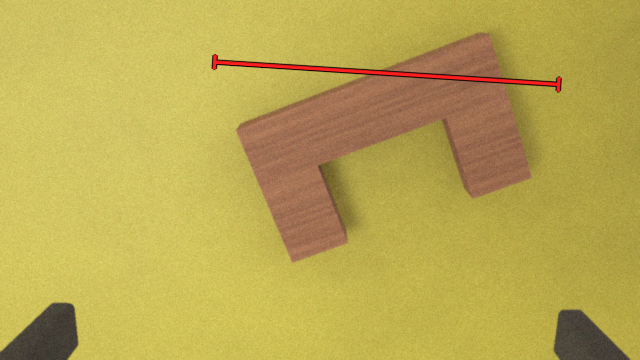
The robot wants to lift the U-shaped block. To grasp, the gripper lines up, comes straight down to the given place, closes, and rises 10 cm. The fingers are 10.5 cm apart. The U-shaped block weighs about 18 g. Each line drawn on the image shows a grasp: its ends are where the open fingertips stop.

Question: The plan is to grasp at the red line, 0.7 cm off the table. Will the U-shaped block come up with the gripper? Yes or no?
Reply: No
